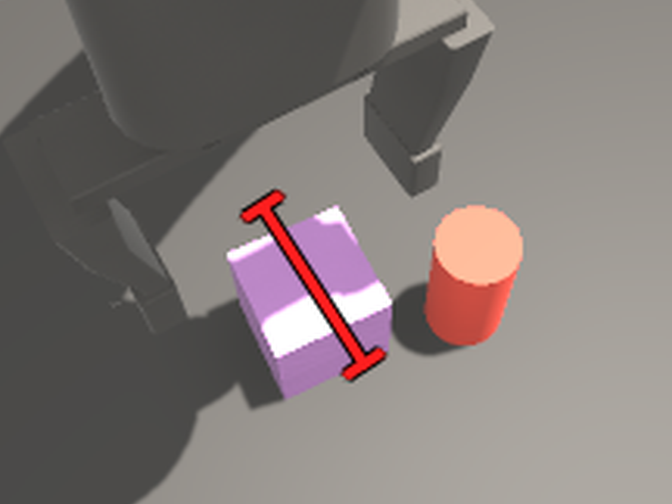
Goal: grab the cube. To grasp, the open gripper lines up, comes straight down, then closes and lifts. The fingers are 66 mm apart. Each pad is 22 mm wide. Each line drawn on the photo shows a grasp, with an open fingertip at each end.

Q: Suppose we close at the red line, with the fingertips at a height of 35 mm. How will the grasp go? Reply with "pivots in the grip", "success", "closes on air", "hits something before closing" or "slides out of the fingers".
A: success
